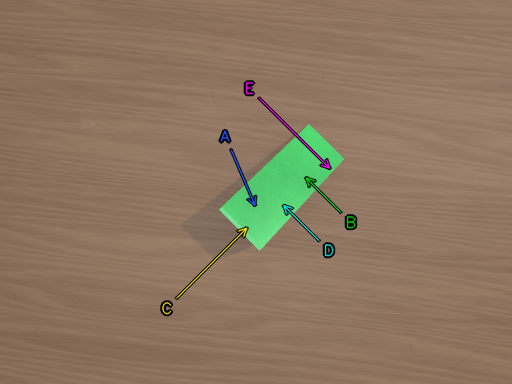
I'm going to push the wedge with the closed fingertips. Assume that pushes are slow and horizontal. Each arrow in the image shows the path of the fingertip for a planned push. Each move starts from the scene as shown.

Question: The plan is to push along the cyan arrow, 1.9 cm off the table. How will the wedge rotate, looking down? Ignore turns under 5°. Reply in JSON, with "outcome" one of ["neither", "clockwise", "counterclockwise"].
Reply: {"outcome": "neither"}

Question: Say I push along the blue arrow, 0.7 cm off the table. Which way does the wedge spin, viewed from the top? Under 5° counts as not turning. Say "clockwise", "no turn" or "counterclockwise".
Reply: counterclockwise

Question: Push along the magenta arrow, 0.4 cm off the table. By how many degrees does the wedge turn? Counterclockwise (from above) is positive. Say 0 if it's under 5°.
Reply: -36
